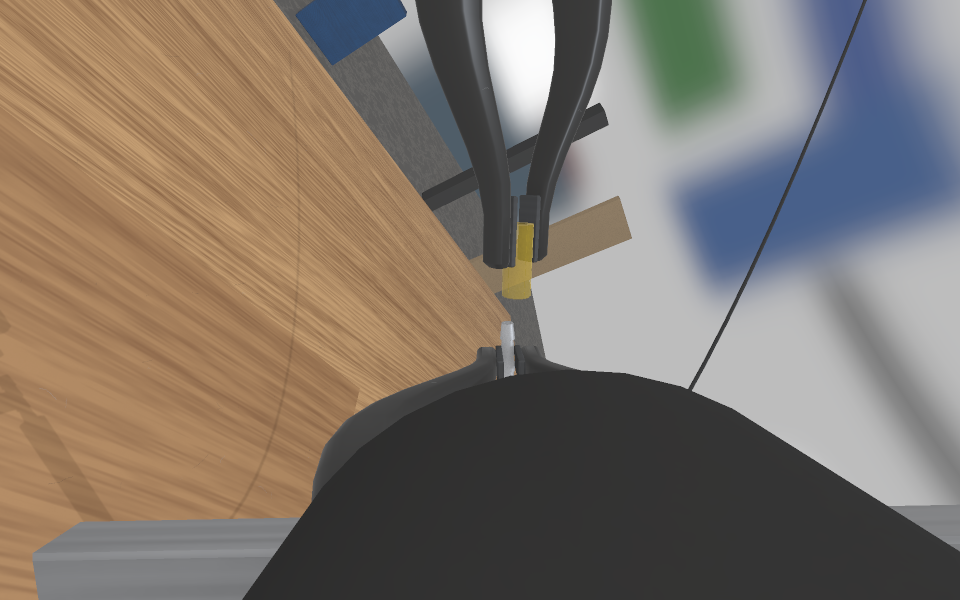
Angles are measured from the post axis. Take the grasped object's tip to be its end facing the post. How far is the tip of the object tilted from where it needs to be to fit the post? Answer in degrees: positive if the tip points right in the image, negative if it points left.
-2°

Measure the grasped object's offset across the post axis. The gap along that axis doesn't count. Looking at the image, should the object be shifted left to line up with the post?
Yes

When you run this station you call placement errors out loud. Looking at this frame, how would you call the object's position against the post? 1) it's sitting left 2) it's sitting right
2

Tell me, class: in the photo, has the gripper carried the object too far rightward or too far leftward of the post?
It has carried it too far rightward.
